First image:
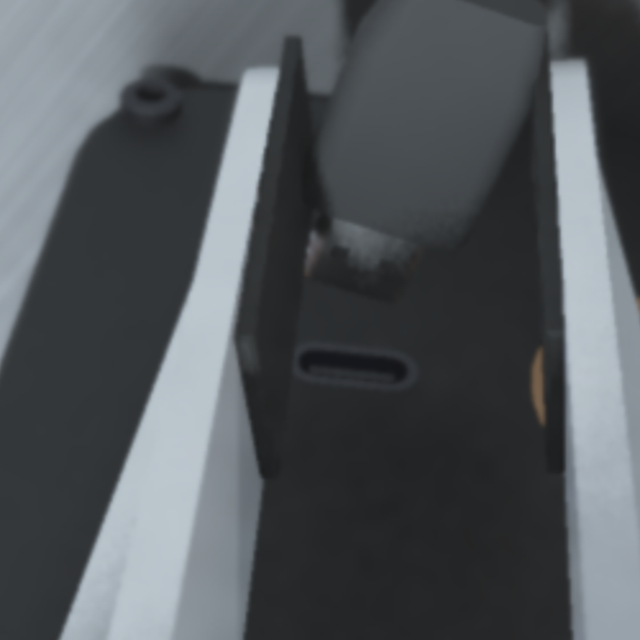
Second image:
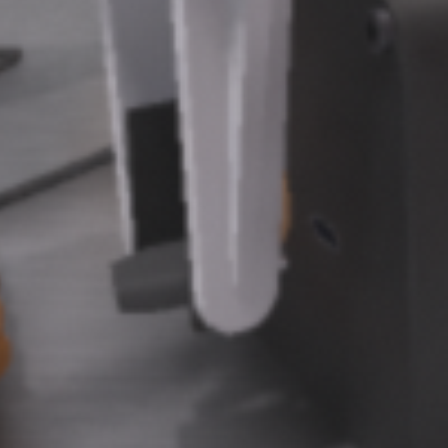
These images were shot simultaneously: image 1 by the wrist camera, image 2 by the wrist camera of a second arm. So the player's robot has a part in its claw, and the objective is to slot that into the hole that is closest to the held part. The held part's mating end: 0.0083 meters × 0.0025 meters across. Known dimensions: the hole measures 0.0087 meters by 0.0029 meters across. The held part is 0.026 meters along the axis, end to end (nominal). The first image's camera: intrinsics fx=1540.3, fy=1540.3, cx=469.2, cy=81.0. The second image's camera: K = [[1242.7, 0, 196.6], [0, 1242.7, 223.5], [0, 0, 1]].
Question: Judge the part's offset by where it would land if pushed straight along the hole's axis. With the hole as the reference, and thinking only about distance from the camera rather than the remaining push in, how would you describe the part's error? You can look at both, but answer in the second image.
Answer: Closer to the camera than the target

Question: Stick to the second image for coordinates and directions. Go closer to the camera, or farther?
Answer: Farther.

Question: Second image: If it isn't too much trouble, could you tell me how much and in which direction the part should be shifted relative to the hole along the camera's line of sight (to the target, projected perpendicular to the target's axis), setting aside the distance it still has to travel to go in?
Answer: 0.8 mm away from the camera

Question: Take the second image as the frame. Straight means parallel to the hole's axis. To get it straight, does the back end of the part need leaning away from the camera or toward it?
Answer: Toward the camera

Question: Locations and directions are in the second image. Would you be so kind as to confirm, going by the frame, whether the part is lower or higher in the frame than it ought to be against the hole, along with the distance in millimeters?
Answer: Lower, 1.0 mm

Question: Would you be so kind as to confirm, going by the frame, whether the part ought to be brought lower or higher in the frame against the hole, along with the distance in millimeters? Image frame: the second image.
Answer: Higher, 1.0 mm
